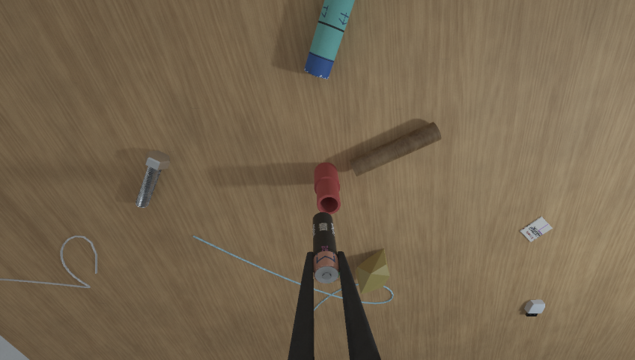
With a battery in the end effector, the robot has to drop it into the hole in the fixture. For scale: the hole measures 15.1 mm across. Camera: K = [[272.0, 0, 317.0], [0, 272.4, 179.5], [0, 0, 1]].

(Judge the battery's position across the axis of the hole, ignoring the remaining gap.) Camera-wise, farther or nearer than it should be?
Nearer

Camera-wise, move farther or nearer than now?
Farther

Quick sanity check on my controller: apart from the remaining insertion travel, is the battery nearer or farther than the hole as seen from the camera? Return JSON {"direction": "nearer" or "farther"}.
{"direction": "nearer"}

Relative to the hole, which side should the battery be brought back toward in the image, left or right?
Right

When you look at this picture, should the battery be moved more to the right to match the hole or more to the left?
right
